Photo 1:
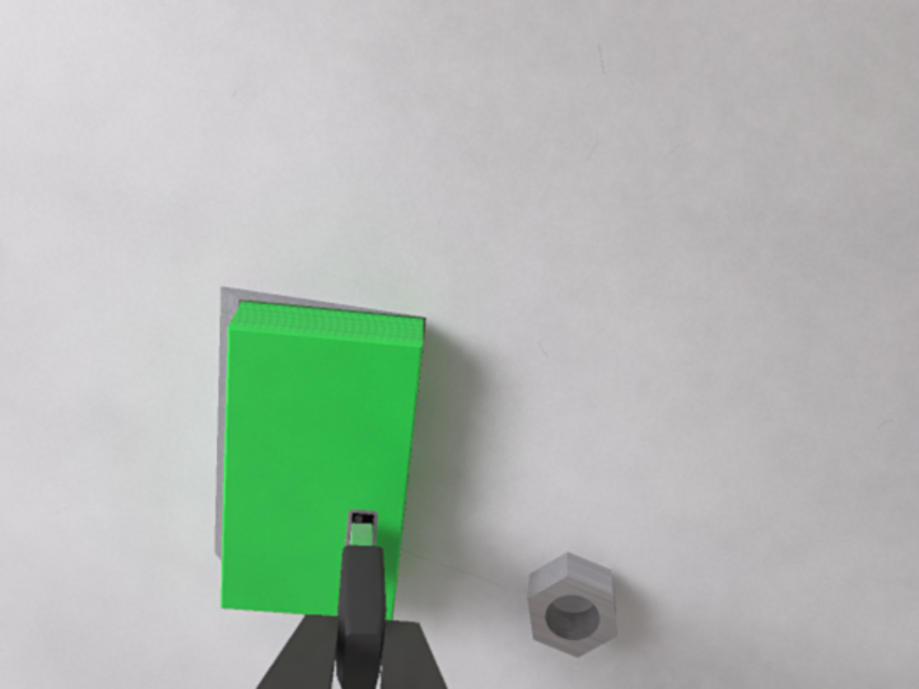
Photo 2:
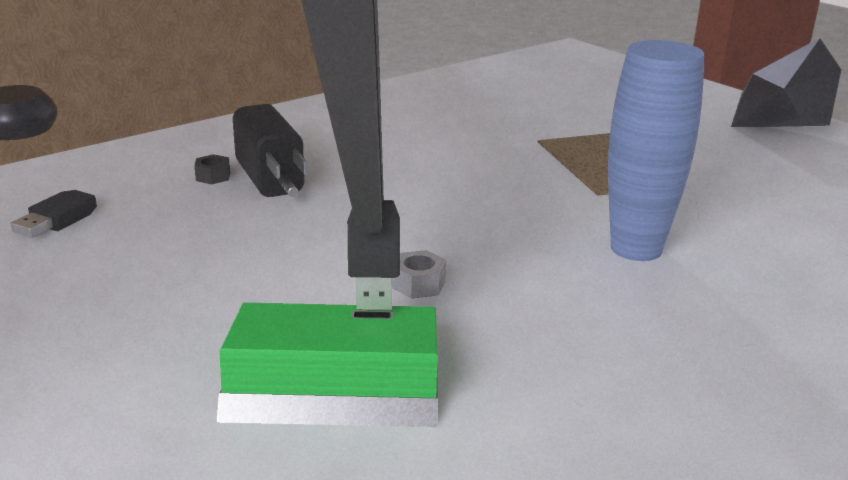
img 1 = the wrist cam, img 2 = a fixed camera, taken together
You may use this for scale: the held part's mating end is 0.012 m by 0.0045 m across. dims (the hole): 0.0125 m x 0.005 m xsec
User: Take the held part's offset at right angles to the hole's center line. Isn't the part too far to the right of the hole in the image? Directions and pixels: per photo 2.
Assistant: Yes
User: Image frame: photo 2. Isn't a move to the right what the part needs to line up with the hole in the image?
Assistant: No
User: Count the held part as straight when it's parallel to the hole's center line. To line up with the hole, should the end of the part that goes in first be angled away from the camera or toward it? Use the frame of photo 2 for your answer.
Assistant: away
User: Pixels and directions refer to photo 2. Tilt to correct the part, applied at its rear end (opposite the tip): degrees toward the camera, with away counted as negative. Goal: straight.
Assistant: 4°
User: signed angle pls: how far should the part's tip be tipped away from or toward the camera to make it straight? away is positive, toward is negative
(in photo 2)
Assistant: +4°
